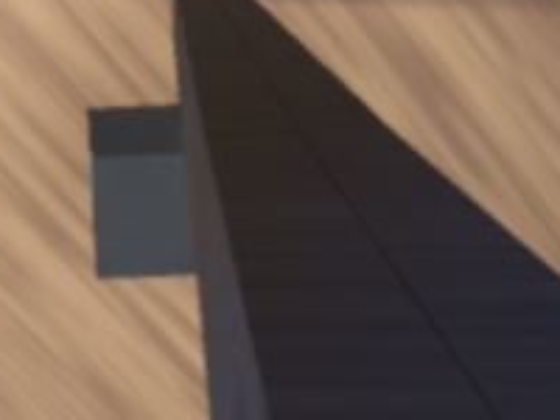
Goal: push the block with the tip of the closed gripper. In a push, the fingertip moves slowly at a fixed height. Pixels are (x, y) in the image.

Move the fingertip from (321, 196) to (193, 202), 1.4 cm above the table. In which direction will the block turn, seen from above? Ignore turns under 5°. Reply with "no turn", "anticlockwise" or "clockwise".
no turn
